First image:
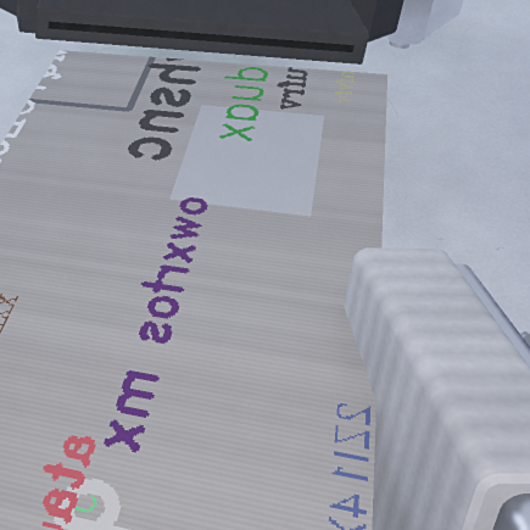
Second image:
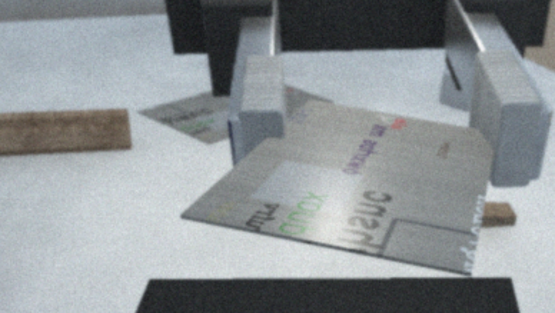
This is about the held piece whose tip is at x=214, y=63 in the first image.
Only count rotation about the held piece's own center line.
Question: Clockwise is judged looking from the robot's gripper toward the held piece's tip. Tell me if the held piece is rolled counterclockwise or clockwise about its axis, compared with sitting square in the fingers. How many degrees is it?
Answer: counterclockwise, 7°
